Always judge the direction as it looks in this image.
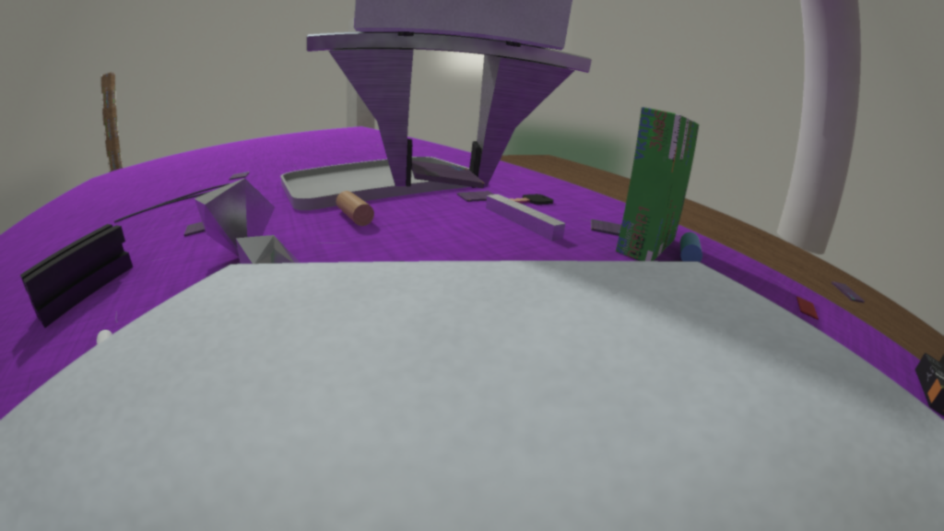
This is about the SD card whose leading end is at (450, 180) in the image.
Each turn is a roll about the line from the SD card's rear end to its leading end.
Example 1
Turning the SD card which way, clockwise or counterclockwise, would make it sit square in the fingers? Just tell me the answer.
counterclockwise
